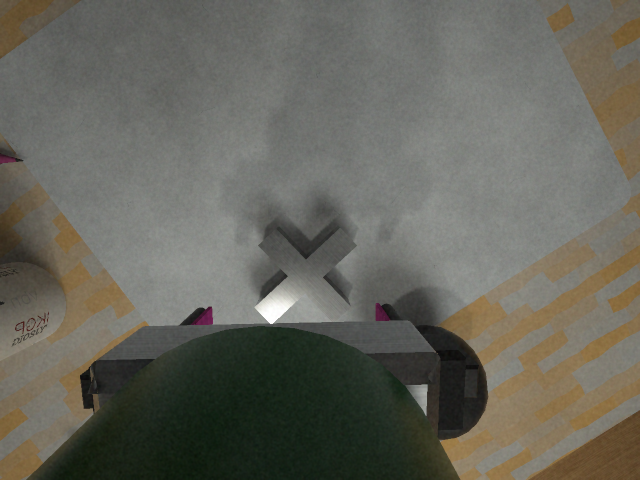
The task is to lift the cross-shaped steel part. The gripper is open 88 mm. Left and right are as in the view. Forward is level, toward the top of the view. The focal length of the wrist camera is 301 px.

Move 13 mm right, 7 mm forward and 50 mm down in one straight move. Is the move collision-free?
Yes

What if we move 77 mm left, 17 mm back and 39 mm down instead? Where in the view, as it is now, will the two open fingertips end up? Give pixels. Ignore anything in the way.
[116, 319] and [248, 316]

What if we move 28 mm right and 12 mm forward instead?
[265, 293] and [427, 290]

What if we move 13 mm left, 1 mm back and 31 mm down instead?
[208, 298] and [345, 295]

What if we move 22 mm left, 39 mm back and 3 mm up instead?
[174, 386] and [335, 382]

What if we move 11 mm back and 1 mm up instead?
[213, 336] and [375, 332]

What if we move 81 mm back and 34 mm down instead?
[234, 409] and [362, 406]

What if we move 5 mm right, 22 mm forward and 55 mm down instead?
[243, 257] and [366, 255]
